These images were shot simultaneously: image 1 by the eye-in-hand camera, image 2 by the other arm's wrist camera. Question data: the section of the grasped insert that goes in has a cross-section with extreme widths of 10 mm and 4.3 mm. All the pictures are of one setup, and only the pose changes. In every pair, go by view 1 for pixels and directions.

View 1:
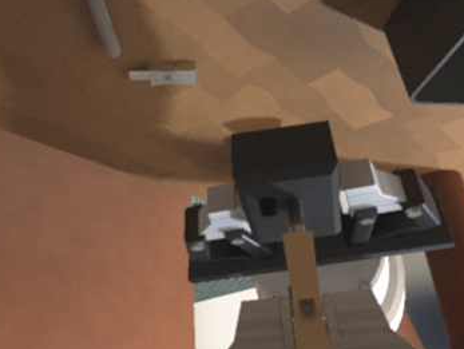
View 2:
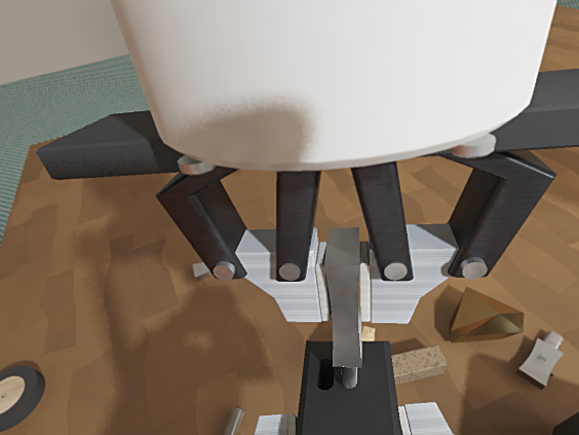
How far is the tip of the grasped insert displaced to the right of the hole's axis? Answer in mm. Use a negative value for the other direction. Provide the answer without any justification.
7.4

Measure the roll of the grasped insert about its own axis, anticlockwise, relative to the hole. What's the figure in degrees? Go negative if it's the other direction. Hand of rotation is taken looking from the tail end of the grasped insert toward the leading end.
-1

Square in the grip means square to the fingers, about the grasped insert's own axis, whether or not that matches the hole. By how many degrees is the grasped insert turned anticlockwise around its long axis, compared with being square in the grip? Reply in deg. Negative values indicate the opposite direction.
0

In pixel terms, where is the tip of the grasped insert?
(293, 207)

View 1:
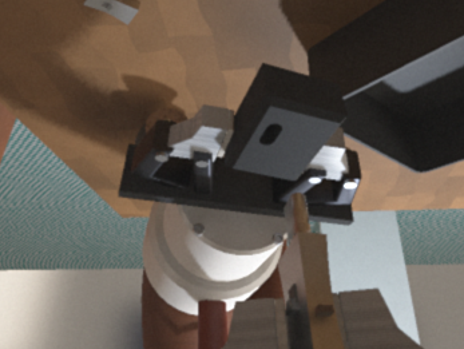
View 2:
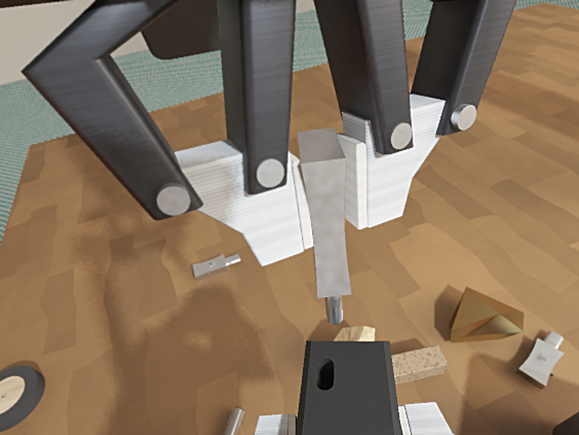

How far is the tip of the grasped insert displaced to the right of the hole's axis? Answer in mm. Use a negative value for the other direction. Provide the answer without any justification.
4.7

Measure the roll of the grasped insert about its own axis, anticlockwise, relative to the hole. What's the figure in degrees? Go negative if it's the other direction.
8

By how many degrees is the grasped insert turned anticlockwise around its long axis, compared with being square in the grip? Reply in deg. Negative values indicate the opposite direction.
-22

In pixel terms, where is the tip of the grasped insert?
(294, 201)

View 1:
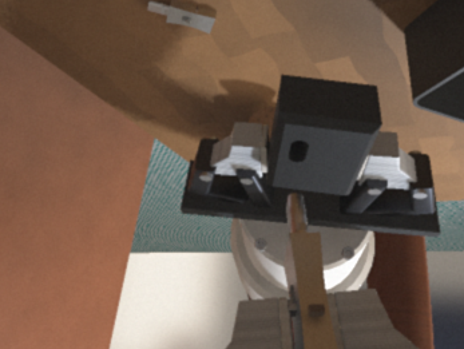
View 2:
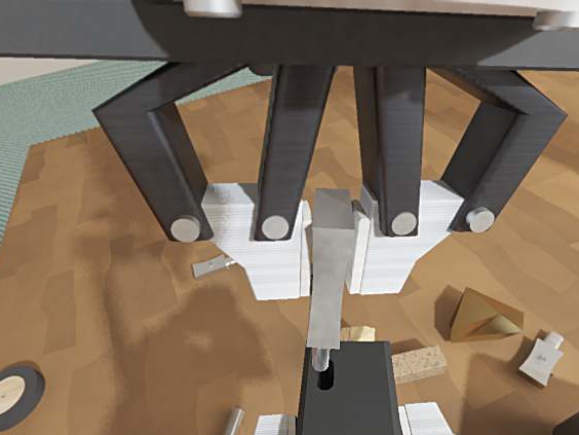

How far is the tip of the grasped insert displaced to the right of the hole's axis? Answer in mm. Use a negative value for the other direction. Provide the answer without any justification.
-0.7

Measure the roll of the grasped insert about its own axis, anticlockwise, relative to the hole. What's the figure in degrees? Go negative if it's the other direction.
2

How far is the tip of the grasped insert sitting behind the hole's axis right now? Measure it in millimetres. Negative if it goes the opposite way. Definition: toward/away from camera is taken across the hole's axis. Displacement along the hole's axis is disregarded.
4.2

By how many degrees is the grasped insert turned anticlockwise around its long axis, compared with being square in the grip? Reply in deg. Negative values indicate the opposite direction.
-10

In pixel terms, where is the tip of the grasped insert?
(294, 202)

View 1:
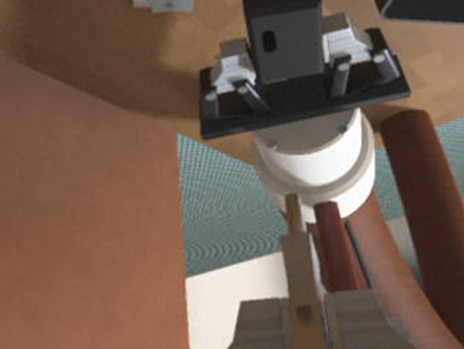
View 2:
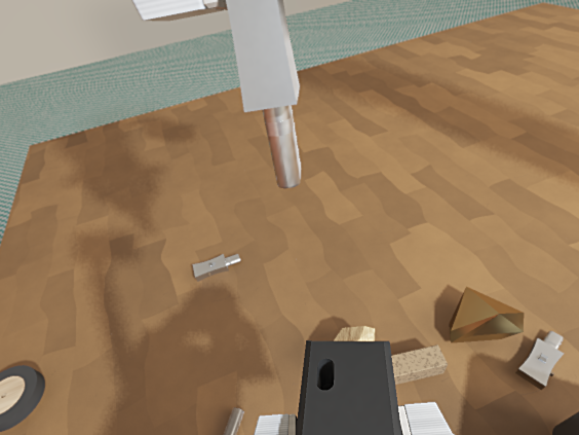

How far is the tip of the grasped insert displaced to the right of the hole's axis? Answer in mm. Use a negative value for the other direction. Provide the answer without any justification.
-1.3

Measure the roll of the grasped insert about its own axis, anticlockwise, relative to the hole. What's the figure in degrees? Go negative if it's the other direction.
5

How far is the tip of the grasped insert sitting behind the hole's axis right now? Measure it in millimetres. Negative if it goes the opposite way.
3.0

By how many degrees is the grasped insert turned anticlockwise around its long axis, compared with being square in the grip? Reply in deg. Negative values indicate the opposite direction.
5

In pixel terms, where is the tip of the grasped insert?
(293, 202)
